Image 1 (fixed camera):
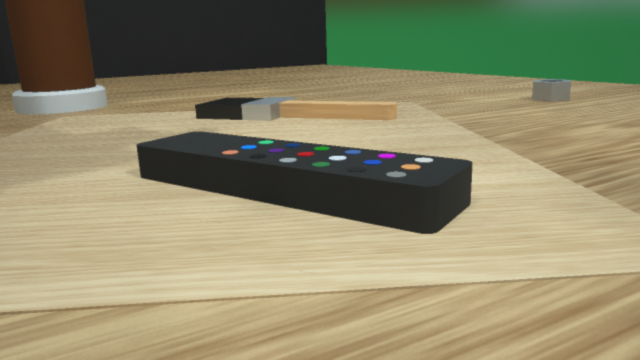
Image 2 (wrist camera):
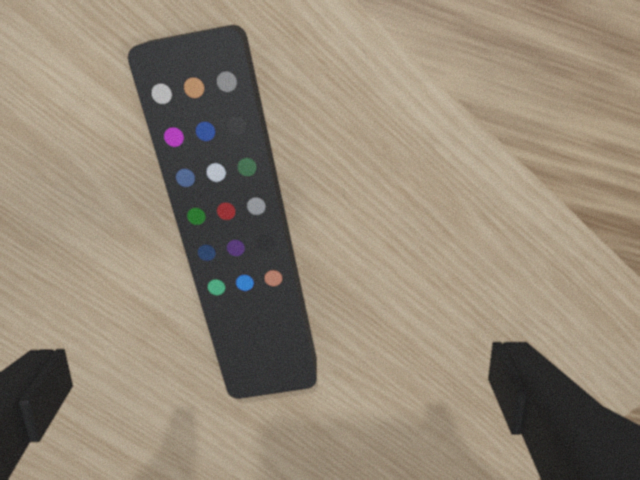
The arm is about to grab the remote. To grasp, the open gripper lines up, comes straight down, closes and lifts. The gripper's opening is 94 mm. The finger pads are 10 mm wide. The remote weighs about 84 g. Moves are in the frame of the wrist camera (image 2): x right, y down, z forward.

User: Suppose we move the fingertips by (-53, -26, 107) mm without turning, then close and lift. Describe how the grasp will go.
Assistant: A finger hits the remote on the way in.

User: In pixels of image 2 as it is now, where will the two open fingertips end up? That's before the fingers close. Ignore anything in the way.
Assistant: (52, 245) and (283, 241)

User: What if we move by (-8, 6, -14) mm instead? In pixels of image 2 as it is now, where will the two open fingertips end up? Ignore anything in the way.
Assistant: (3, 411) and (470, 403)

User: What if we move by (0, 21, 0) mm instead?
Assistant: (70, 460) and (489, 454)

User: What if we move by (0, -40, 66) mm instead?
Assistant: (153, 205) and (432, 200)

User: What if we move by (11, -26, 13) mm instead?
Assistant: (137, 250) and (517, 244)
